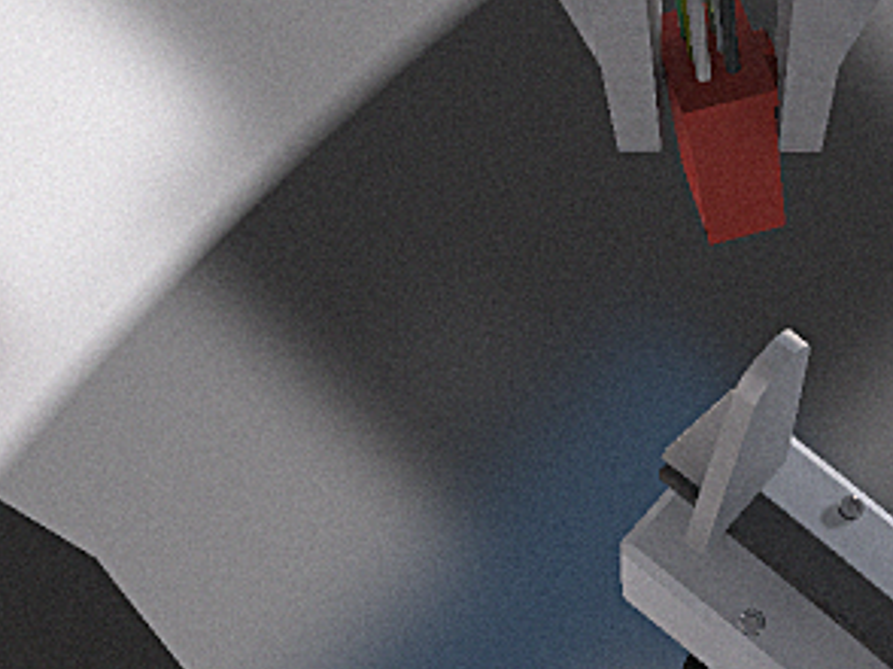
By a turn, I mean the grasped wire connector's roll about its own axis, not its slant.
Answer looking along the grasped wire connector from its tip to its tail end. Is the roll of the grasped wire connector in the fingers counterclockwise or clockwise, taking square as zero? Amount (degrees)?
Clockwise, 15 degrees

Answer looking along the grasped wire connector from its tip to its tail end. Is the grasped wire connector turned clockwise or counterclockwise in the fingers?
Clockwise

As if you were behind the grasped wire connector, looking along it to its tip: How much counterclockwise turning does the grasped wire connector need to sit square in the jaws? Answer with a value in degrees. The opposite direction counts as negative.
-15

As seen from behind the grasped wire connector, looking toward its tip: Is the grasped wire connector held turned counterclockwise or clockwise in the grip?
Counterclockwise
